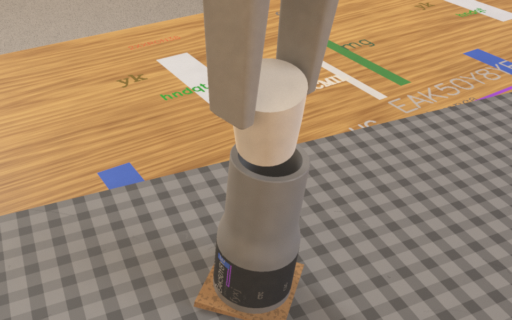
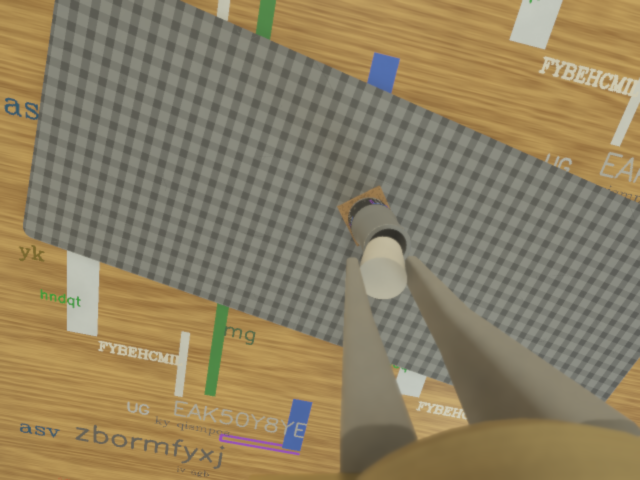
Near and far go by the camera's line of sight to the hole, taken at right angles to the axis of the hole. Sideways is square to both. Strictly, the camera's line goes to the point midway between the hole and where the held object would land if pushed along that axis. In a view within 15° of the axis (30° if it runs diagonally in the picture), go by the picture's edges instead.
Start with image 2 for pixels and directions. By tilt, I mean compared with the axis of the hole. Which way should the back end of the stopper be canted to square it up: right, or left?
It should be canted right.
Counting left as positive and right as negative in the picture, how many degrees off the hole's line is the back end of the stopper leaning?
15°
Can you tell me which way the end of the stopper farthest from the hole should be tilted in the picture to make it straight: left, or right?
Right
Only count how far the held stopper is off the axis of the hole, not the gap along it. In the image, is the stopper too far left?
Yes
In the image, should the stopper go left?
No
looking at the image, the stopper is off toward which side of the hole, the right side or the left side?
the left side
